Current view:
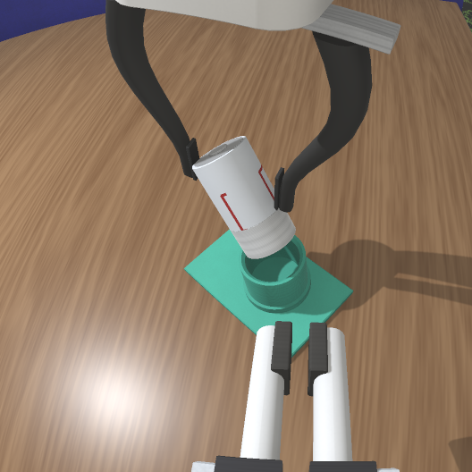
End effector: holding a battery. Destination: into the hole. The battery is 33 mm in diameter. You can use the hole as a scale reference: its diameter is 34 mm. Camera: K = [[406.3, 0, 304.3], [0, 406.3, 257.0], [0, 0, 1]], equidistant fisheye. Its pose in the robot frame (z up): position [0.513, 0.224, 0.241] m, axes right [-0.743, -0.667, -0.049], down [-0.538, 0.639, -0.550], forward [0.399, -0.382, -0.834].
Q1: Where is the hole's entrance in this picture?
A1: (271,256)

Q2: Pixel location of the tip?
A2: (270,241)

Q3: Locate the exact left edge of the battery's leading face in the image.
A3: (245,253)

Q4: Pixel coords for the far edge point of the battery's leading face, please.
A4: (271,227)

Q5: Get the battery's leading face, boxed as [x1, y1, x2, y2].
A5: [246, 224, 296, 259]

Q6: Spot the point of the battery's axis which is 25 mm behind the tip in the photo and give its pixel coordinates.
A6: (250,206)

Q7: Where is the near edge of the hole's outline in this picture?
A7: (276,279)

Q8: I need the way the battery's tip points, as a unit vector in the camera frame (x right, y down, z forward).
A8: [0.42, 0.76, 0.49]

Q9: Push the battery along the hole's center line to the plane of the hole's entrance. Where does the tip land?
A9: (273,253)

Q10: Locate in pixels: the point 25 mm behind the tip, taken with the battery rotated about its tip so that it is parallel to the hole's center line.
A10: (265,213)

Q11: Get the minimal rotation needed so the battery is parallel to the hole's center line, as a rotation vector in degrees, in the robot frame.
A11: [-1, -32, 0]

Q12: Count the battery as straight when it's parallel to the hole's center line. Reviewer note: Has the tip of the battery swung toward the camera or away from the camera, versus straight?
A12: The tip has swung 27.2° toward the camera.

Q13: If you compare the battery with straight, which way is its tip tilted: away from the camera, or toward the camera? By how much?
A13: Toward the camera, 27.2 degrees

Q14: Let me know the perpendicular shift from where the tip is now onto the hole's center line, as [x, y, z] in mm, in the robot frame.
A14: [-0.6, 1.8, 0.0]

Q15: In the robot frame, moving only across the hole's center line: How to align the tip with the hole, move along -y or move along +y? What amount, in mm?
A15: 1.8 mm +y

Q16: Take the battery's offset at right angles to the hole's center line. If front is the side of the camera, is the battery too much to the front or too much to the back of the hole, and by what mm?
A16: Too much to the back, 1.5 mm.

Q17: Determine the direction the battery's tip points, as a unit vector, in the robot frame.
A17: [-0.53, 0.02, -0.85]

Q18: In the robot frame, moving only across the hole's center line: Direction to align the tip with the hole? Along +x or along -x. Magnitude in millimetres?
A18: 0.6 mm -x

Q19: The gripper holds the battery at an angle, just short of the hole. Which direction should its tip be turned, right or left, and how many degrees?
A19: Left, 17.1 degrees

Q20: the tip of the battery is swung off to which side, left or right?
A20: right

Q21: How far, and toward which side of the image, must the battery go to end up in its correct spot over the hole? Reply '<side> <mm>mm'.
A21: left 1.1mm

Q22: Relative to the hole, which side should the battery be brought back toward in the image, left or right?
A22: Left
